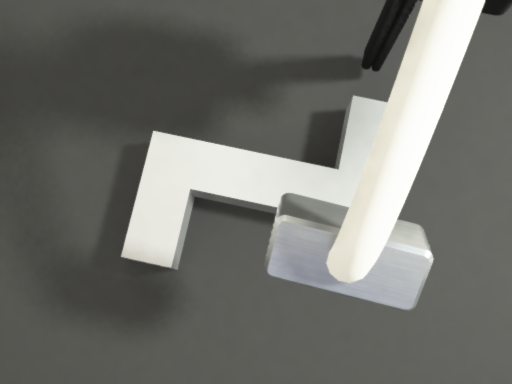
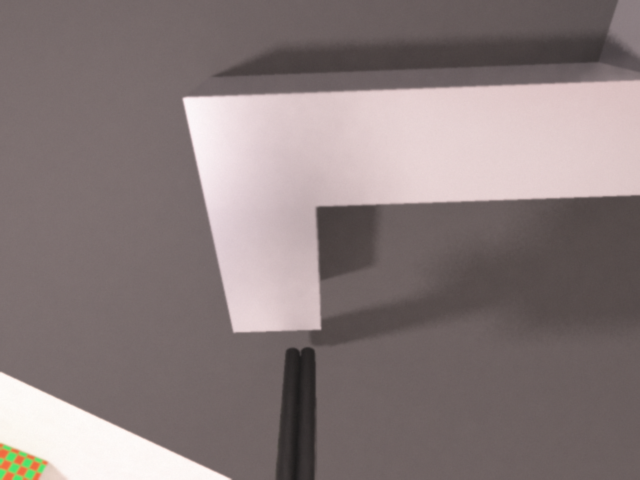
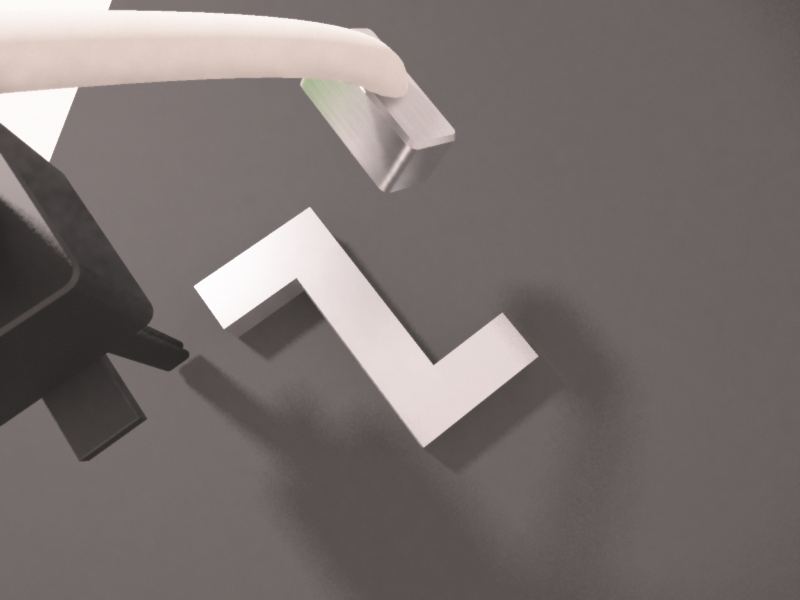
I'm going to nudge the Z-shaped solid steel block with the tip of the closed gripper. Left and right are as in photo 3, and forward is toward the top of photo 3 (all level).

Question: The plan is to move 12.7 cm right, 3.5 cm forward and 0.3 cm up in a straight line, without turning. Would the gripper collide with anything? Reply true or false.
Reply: true
